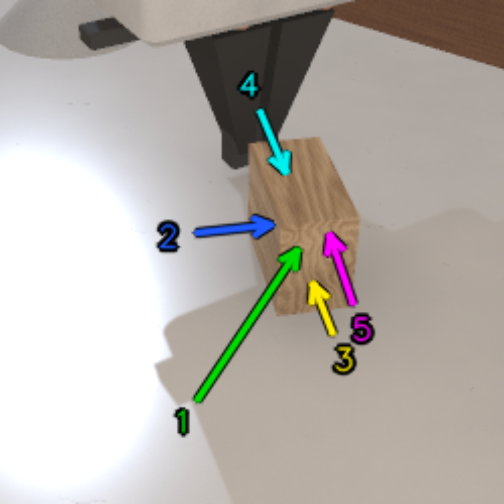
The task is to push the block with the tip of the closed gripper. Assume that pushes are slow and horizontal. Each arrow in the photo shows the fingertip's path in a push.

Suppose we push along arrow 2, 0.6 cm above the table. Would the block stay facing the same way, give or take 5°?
No.

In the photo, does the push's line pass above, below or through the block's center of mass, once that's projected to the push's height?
Above it

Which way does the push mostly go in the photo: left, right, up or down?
right

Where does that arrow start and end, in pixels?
From (197, 232) to (270, 224)
